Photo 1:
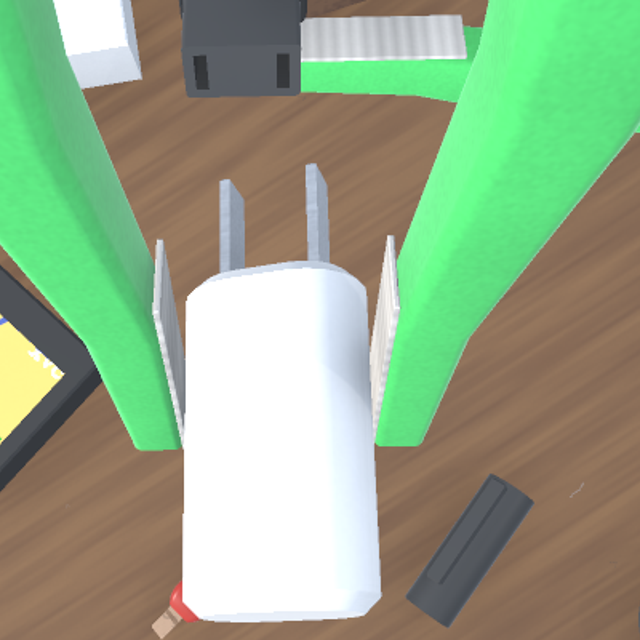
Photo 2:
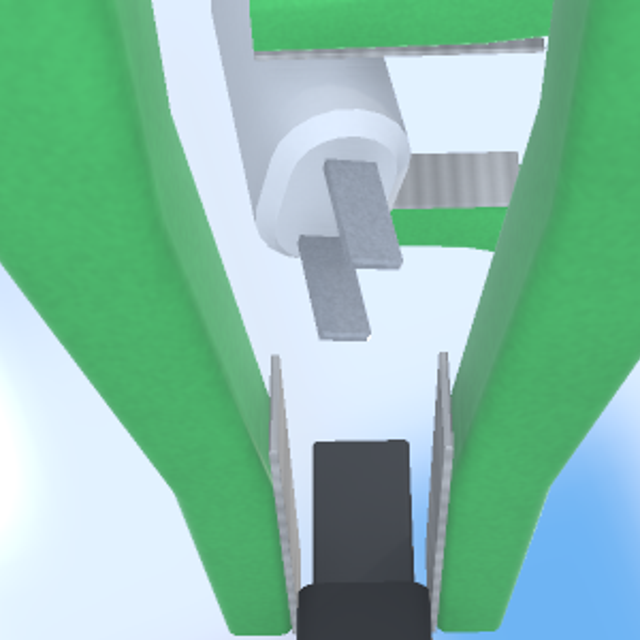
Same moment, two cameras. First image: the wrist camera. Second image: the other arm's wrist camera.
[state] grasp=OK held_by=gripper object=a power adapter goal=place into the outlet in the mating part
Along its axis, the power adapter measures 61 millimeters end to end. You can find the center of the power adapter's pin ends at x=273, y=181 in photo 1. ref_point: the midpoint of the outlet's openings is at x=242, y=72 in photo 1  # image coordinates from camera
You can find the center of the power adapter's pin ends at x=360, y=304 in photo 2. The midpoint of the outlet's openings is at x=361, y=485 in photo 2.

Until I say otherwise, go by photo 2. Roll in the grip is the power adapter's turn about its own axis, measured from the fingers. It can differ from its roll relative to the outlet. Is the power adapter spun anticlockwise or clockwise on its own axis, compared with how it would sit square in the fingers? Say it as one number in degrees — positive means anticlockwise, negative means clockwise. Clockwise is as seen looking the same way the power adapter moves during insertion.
17
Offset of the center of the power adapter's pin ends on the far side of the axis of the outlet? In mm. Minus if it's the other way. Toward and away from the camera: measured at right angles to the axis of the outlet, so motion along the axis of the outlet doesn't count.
-4.6
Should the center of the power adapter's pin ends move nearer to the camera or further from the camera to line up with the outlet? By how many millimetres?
Further, 4.6 mm
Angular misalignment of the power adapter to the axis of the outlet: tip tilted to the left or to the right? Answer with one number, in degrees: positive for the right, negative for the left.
10
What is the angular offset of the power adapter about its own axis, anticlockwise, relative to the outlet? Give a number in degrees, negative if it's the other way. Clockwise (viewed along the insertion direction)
17
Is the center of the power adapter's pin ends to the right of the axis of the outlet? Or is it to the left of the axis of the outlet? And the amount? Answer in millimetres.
Right, 0.3 mm
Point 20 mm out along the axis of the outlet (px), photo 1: x=241, y=171
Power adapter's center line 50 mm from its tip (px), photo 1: x=279, y=525
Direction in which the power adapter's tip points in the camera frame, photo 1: [-0.01, -0.95, 0.30]
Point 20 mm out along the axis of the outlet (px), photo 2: x=359, y=342
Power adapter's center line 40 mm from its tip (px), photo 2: x=302, y=71
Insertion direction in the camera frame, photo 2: [0.00, 0.87, -0.49]
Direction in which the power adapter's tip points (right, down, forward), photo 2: [0.18, 0.86, -0.48]
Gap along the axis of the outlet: 22.1 mm
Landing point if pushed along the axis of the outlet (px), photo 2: x=363, y=463
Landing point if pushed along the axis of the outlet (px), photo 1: x=272, y=70
